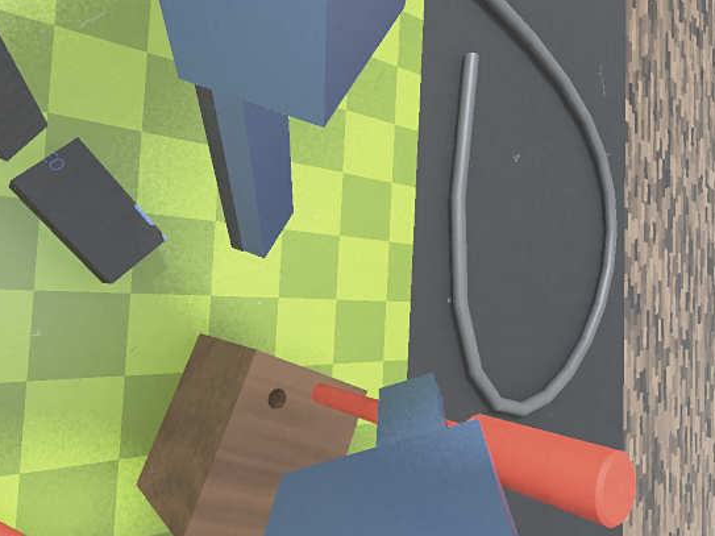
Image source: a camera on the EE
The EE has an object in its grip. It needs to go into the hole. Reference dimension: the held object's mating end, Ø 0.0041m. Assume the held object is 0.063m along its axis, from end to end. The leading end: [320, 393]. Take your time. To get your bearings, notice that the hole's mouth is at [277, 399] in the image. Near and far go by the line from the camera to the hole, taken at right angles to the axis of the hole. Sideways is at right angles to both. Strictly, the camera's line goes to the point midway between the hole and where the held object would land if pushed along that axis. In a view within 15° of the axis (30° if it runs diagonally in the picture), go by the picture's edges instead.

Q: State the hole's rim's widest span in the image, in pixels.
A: 21

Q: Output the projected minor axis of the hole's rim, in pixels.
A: 17

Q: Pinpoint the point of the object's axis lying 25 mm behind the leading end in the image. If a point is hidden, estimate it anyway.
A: [397, 418]

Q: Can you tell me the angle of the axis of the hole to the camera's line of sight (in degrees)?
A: 30

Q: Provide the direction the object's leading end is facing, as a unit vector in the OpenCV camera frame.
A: [-0.60, 0.03, 0.80]

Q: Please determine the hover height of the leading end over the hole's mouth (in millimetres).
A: 9

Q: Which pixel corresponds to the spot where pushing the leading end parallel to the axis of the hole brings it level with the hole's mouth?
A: [298, 385]

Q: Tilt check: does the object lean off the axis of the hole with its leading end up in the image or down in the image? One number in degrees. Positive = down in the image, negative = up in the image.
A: +1

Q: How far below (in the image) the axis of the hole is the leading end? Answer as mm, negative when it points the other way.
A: -4

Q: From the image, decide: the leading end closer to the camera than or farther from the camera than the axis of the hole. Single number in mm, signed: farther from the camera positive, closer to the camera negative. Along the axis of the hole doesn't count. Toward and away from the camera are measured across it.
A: +3

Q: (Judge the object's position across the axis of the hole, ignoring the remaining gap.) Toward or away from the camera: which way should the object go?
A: Toward the camera
